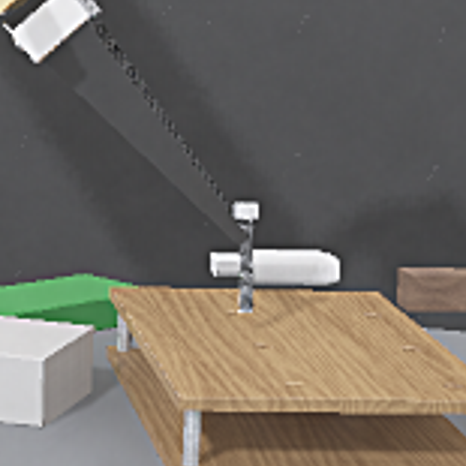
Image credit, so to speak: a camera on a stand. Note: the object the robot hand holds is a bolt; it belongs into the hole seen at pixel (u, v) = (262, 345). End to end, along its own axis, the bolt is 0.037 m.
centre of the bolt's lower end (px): [246, 312]
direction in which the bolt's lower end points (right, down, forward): [0.01, 0.98, 0.18]
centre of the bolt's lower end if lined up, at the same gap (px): [264, 324]
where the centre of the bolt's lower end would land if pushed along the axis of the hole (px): [245, 332]
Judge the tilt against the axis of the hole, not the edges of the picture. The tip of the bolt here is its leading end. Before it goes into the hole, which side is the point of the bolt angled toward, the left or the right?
It's angled toward the right.
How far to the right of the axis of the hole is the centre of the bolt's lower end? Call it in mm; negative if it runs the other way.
-6.0
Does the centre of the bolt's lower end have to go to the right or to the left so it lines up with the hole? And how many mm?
right, 6.0 mm
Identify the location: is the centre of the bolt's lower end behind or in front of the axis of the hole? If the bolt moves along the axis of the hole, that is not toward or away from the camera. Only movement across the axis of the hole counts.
behind
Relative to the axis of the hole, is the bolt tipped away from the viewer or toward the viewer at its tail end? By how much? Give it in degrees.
Hard to tell from this view: probably between 3° toward and 26° away. A closer look or another angle would help.
